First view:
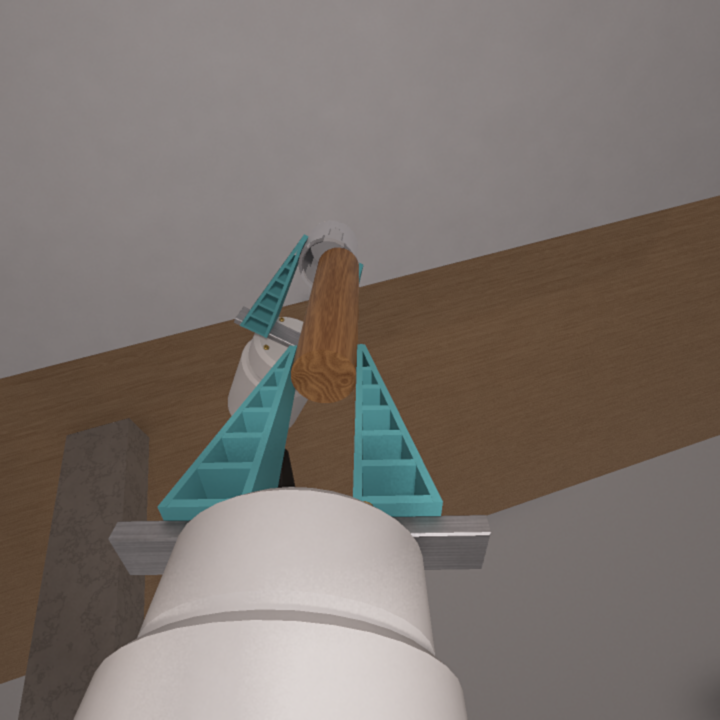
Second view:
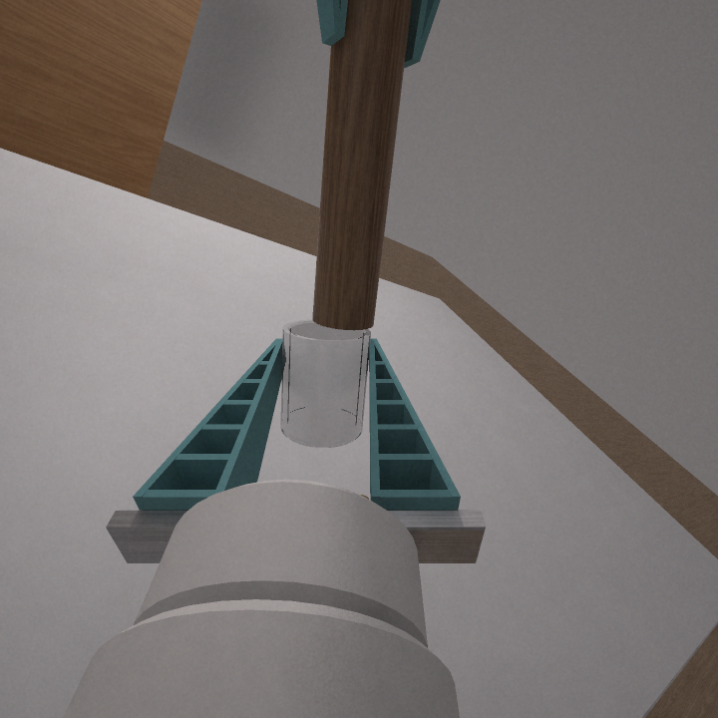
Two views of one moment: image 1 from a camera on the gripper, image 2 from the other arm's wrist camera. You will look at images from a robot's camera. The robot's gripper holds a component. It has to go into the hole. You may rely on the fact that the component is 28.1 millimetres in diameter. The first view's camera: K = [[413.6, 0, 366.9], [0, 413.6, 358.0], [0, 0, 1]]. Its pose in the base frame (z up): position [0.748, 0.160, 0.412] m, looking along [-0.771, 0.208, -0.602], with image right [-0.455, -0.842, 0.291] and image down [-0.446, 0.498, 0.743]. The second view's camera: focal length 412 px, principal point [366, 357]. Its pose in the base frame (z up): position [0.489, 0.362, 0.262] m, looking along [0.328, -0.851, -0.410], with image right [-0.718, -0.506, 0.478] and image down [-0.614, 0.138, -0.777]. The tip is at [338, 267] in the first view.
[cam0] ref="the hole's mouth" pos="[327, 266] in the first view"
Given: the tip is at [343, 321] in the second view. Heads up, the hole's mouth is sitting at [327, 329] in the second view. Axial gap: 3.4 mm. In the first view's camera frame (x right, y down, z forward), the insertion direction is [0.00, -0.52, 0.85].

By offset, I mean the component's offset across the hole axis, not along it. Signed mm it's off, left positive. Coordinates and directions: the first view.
-7 mm

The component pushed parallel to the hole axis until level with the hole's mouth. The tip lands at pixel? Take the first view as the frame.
[338, 266]

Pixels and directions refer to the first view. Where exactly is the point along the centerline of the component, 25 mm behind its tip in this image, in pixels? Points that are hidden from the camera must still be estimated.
[336, 282]

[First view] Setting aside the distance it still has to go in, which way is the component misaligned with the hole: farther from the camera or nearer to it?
Nearer

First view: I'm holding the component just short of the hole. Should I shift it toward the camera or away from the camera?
I should shift it away from the camera.

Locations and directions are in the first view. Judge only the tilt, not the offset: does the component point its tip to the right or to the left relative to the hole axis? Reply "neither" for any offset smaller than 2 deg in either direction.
neither

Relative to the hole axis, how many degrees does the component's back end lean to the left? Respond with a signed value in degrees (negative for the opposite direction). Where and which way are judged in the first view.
-1

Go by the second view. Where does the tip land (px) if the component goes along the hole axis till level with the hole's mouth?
[342, 328]

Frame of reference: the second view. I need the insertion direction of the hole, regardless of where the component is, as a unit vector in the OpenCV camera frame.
[-0.08, 0.95, 0.30]

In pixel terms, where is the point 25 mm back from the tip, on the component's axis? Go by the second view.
[348, 266]

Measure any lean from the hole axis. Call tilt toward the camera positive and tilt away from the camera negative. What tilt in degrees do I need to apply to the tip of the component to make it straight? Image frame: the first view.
-2°

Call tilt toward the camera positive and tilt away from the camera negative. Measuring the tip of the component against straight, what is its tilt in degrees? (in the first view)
+2°

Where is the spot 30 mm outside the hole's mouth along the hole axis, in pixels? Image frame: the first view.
[323, 282]

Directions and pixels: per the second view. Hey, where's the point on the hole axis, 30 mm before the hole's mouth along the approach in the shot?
[331, 261]
